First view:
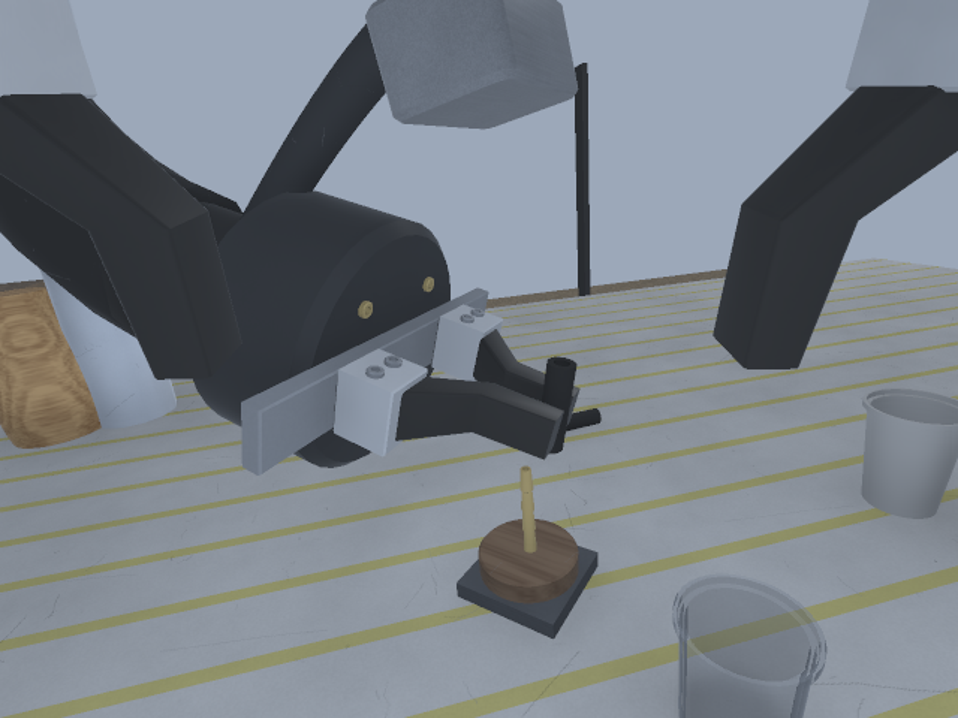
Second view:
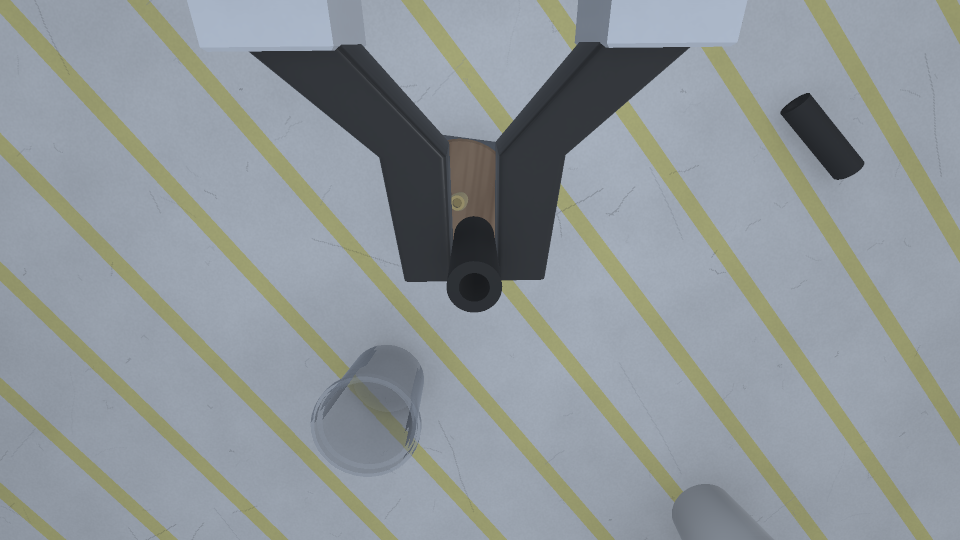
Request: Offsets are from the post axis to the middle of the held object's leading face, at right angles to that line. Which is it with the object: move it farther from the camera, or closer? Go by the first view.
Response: Move it closer to the camera, 1.0 mm.
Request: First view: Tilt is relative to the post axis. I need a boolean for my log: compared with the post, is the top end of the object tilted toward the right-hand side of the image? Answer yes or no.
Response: yes
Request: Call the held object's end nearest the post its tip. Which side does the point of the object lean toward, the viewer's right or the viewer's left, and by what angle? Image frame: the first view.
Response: The viewer's left, 9°
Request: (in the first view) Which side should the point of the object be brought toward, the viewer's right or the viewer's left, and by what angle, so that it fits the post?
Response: The viewer's right, 9°
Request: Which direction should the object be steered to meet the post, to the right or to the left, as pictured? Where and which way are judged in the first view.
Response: It should be steered to the left.
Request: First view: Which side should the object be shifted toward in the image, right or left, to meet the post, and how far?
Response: Left, 7.3 mm
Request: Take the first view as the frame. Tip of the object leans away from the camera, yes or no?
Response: Yes
